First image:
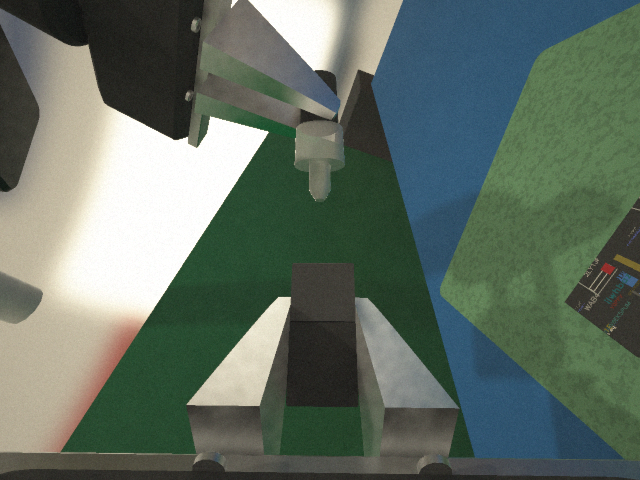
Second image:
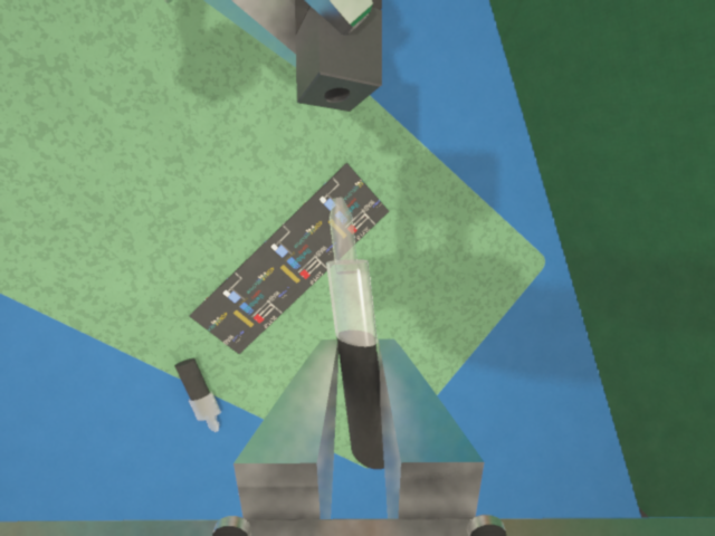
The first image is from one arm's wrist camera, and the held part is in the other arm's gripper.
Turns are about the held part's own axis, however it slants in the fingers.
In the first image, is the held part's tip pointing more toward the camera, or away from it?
toward
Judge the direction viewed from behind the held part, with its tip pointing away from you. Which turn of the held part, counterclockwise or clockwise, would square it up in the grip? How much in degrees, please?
counterclockwise, 25.9°
